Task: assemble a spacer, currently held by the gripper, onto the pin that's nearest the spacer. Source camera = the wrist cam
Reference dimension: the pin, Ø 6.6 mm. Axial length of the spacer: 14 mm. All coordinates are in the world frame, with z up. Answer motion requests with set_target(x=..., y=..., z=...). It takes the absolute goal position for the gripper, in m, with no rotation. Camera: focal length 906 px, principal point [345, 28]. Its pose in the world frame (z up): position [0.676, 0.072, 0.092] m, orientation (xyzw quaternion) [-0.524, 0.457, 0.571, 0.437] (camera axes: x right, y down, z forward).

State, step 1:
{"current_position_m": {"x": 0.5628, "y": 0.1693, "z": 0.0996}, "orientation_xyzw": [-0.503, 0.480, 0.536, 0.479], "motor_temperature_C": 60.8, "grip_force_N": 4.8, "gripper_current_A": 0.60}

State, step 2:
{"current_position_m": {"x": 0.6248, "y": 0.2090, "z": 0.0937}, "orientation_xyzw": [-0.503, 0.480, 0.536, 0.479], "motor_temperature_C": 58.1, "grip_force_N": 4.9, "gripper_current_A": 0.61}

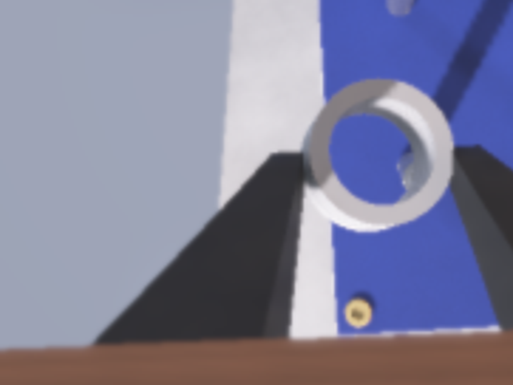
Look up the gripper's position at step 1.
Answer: {"x": 0.5628, "y": 0.1693, "z": 0.0996}
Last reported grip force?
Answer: 4.9 N
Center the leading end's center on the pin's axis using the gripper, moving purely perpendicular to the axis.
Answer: set_target(x=0.6212, y=0.2078, z=0.0843)
